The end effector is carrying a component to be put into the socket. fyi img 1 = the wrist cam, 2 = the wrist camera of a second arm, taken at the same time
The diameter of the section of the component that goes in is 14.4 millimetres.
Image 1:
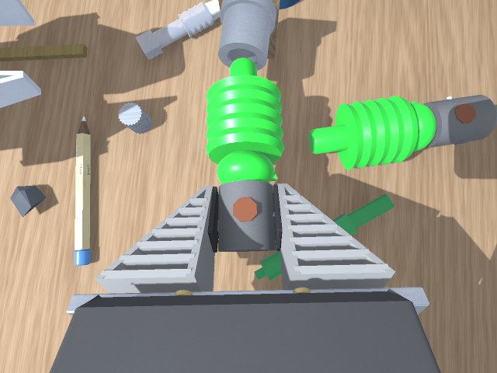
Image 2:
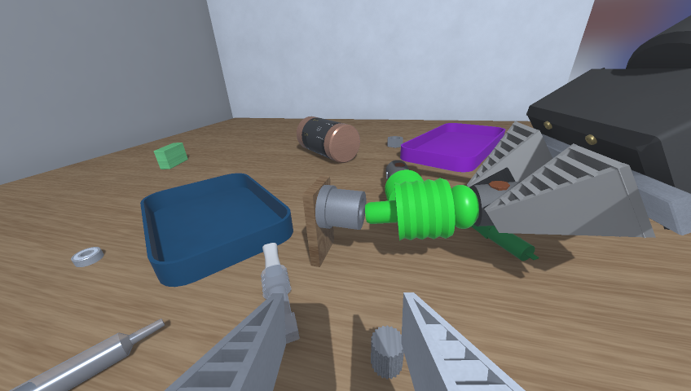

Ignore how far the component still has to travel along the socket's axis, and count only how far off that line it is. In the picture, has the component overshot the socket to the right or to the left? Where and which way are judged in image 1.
It has overshot to the right.
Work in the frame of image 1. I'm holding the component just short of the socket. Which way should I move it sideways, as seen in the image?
Left.
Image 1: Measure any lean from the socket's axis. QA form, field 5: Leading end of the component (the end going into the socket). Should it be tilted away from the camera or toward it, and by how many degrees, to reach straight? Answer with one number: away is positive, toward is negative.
-8.6°
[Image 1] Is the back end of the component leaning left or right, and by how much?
Right, 7.6°
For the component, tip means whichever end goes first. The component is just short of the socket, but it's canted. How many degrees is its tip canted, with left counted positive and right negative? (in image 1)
+7.6°
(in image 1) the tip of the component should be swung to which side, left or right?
right
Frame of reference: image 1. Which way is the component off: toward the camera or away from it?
Away from the camera, 2 mm.
